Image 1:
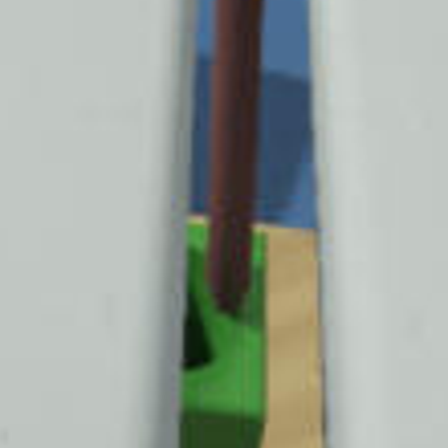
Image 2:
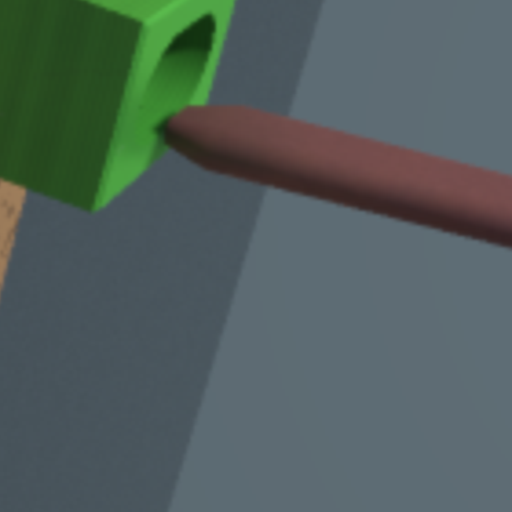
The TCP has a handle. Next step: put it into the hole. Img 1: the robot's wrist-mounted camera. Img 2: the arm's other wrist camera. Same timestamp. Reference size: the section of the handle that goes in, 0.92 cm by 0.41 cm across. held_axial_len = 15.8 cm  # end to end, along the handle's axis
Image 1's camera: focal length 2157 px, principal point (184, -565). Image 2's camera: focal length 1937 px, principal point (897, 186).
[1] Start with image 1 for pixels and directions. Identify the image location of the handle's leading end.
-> (227, 292)
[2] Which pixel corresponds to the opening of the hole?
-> (171, 304)
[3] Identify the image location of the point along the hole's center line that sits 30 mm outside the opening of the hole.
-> (219, 31)
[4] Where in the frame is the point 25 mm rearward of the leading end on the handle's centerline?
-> (236, 64)
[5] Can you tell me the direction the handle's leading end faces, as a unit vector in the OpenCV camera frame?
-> [-0.02, 0.93, 0.36]
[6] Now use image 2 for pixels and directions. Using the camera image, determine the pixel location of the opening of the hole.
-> (176, 78)
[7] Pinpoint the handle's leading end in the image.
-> (176, 125)
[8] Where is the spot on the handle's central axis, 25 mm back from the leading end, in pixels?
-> (461, 198)
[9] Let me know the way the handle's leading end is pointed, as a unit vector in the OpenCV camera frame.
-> [-0.96, -0.26, -0.07]
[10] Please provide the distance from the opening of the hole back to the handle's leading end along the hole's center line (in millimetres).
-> 0.5 mm
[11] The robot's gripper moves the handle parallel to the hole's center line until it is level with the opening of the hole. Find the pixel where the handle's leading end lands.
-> (170, 123)
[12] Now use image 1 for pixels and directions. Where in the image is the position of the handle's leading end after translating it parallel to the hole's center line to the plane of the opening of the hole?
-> (227, 296)
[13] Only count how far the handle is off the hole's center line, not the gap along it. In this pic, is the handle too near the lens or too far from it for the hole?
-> Too far
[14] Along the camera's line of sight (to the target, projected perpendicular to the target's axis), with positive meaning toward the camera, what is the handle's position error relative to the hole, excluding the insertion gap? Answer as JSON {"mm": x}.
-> {"mm": -2.4}
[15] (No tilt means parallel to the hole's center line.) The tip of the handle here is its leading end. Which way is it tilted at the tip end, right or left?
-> right
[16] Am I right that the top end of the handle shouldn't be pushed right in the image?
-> No
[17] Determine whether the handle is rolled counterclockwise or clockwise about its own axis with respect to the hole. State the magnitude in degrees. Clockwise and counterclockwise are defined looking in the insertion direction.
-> 0°
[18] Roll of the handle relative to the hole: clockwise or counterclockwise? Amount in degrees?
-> 0°
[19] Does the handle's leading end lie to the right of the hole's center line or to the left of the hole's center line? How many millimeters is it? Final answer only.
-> right, 4.8 mm
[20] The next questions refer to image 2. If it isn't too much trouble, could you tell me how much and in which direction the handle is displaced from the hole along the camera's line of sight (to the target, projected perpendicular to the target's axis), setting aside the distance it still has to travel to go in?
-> 3.8 mm away from the camera
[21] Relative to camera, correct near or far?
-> Near
